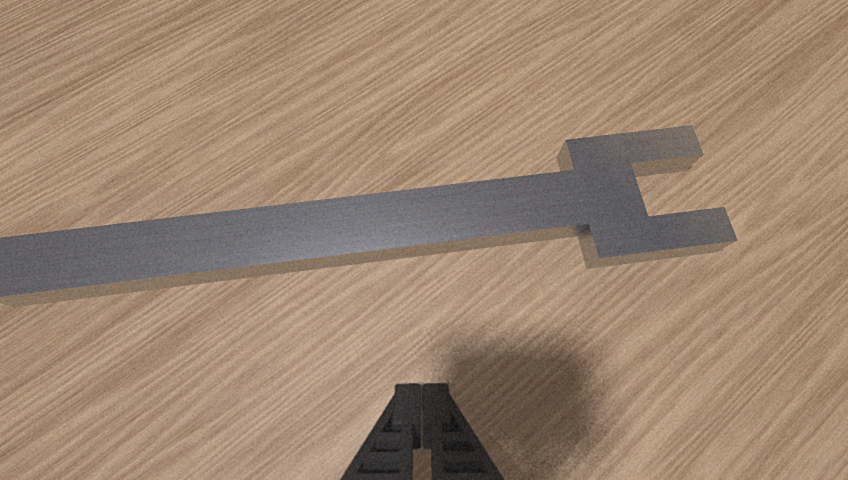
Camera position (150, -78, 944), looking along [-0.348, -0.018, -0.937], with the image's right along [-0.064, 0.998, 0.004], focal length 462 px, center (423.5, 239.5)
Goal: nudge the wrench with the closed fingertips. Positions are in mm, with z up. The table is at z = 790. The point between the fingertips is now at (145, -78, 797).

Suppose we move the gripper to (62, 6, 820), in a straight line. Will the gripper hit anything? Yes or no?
No

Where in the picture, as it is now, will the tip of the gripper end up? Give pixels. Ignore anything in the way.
(706, 133)

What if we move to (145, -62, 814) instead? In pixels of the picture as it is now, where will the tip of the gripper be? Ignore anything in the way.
(483, 398)
